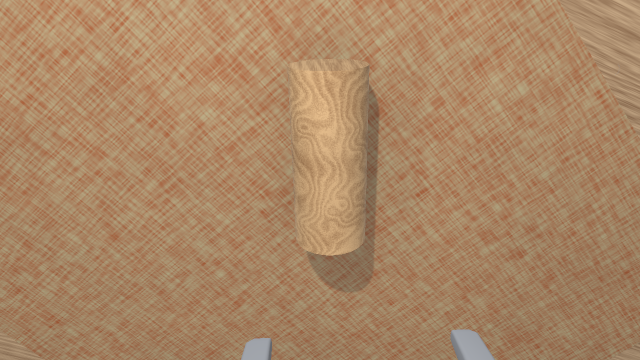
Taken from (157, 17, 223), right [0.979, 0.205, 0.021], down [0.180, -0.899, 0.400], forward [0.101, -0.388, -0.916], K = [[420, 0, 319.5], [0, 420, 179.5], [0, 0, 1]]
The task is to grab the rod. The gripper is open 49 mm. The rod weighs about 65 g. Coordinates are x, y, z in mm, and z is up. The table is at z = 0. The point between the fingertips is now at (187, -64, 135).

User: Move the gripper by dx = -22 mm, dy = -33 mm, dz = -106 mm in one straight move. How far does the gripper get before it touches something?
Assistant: About 104 mm

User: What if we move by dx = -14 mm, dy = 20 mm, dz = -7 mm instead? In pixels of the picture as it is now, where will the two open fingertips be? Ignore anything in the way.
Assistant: (235, 260) and (417, 252)

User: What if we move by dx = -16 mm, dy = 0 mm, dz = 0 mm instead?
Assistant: (213, 334) and (395, 326)
